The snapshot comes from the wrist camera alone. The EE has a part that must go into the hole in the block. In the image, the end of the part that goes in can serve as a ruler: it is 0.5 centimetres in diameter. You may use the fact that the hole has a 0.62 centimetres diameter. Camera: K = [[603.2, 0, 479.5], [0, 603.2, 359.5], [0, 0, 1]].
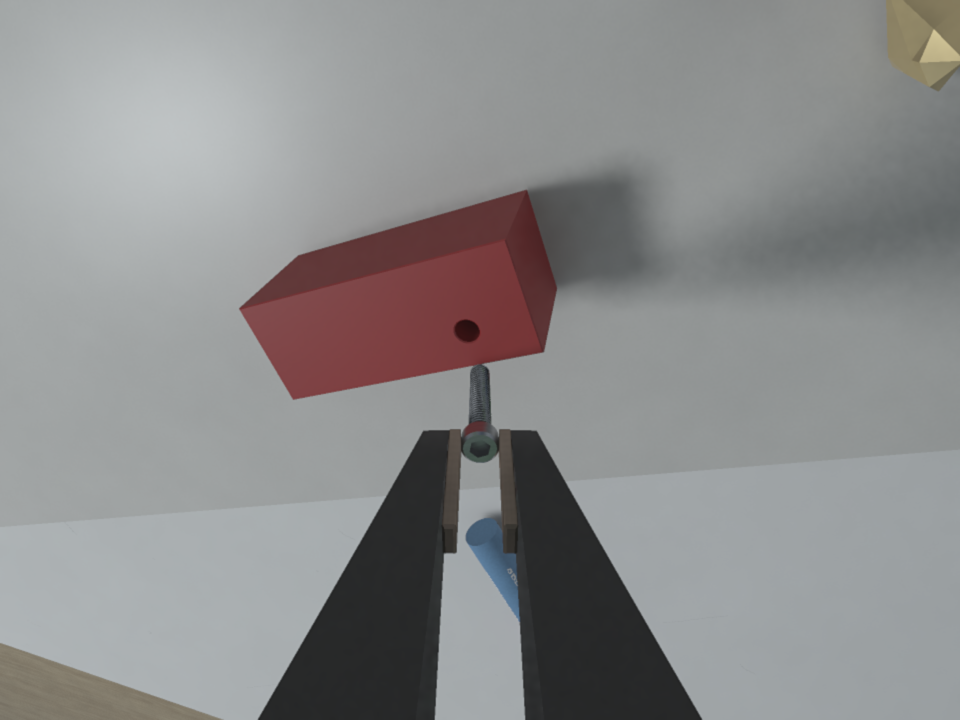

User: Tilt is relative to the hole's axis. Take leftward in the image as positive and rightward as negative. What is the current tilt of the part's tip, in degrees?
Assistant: 9°
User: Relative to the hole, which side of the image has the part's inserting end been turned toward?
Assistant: Left
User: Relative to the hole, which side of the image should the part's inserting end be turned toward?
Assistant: Right
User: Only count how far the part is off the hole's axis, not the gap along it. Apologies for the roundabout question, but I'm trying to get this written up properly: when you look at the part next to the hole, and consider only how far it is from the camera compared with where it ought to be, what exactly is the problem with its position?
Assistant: It's too far from the camera
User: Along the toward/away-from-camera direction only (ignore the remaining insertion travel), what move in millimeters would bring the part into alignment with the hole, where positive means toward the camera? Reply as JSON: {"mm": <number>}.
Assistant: {"mm": 9}
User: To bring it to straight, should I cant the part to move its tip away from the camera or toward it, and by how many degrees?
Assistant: Tip toward the camera, 10°
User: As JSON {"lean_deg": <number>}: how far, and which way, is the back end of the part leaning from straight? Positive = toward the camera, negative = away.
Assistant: {"lean_deg": 10}
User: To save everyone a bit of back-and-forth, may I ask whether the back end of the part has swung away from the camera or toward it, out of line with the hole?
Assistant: Toward
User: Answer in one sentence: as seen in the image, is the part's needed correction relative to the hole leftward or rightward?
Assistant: Its needed correction is leftward.
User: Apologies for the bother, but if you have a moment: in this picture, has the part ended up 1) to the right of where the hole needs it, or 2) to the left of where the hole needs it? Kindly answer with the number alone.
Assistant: 1
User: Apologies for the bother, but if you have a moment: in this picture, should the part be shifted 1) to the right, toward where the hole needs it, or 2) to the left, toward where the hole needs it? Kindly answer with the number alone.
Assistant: 2
